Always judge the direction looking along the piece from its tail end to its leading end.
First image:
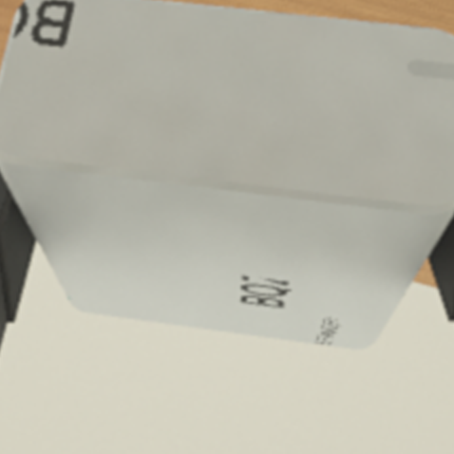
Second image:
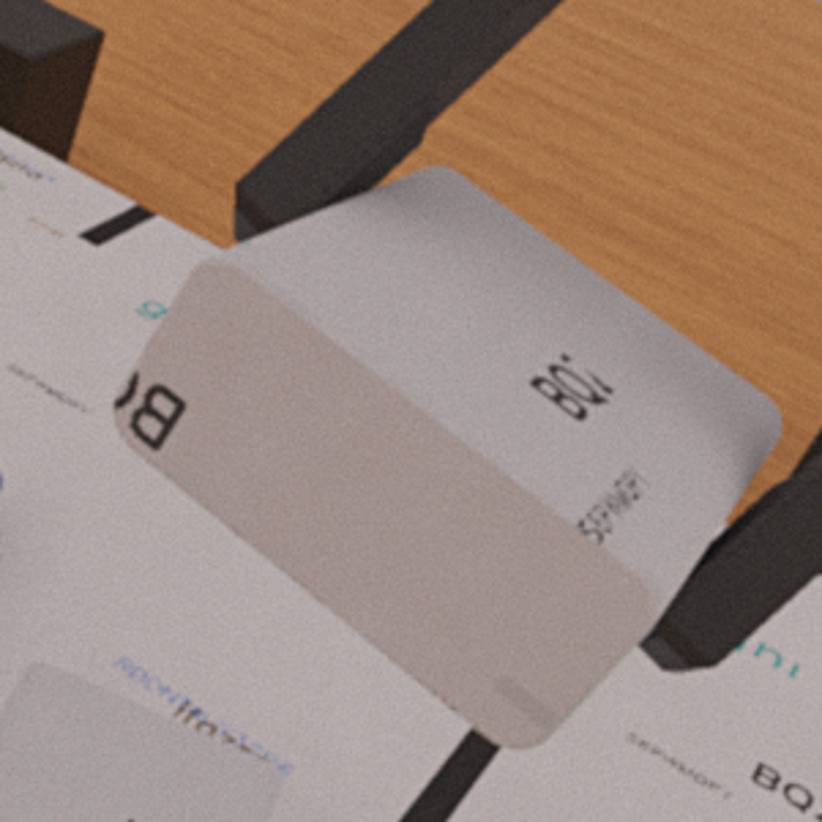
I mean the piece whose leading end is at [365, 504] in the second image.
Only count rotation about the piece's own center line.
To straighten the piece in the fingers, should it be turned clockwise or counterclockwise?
Counterclockwise
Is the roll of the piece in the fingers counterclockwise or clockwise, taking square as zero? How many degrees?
8° clockwise
